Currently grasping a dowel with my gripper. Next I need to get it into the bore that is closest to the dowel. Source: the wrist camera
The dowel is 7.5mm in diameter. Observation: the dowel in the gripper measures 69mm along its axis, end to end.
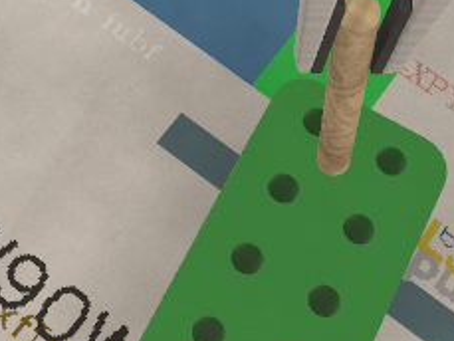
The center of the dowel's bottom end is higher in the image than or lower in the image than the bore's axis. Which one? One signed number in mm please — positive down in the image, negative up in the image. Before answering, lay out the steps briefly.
Tip at [333, 160], bore at [283, 188]
Gap along the axis ≈ 37.6 mm
Pushed straight in, it lands at [292, 211]
Its miss has a component of 23.1 px down in the image
Scale that way ≈ 3.61 px/mm
Offset = 23.1 / 3.61 = 6.4 mm
=> 6.4
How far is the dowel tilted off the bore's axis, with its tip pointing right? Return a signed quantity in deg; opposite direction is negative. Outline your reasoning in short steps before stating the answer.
Tip at [333, 160]
50 mm back along its center line: [350, 62]
If it were straight, that would be at [410, 64]
The difference has a component of 57.9 px left
At about 5.2 px/mm, that's 57.9 / 5.2 = 11.1 mm
Its upper end leans asin(11.1 / 50) = 13° that way, so its tip points right
=> 13
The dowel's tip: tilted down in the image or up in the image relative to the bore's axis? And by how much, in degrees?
Down, 1 degree
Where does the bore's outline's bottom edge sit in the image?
[284, 203]
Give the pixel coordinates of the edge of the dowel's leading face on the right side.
[349, 159]
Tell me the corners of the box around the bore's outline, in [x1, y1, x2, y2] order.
[267, 173, 299, 203]
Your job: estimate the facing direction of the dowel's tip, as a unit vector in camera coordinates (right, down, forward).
[0.12, 0.37, 0.92]
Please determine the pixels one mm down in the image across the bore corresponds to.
3.6
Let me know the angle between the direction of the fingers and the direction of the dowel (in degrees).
7 degrees
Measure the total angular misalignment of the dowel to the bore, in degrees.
13 degrees
